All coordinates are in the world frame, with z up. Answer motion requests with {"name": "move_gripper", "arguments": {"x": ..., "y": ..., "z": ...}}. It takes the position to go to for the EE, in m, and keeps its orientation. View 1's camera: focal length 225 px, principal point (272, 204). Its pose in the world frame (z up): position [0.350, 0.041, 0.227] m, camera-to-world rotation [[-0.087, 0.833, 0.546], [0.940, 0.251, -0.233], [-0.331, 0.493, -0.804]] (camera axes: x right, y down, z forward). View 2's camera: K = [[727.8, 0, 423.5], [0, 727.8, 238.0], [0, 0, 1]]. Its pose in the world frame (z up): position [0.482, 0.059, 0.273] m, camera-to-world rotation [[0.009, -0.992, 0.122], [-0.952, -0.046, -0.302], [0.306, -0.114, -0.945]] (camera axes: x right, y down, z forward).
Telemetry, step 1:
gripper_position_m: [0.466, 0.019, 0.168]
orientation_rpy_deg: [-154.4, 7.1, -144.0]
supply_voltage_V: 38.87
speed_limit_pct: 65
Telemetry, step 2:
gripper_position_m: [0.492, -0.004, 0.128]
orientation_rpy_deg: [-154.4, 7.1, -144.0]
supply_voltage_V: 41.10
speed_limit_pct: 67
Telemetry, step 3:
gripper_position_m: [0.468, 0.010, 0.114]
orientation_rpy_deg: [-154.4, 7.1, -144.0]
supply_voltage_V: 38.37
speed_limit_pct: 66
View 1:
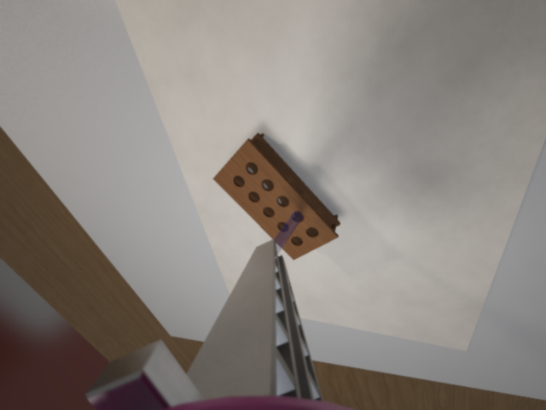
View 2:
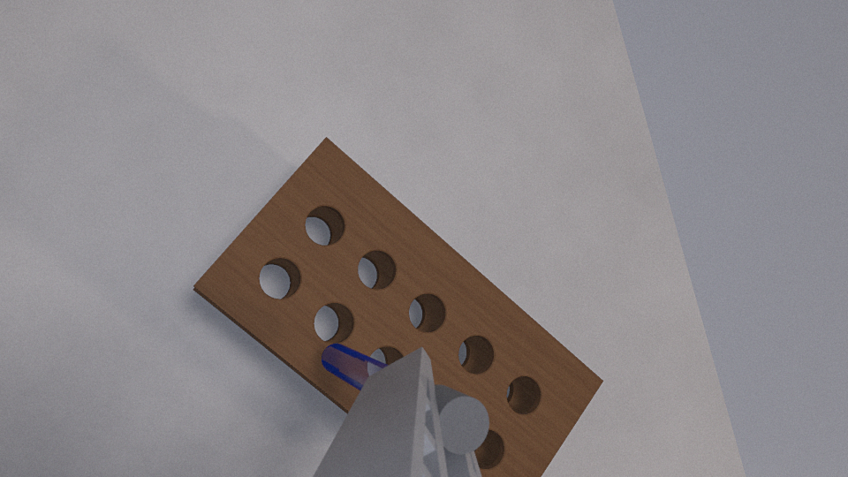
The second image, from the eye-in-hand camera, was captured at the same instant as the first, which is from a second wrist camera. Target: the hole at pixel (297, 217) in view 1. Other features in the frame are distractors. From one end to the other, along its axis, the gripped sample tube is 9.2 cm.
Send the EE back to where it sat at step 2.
{"name": "move_gripper", "arguments": {"x": 0.492, "y": -0.004, "z": 0.128}}
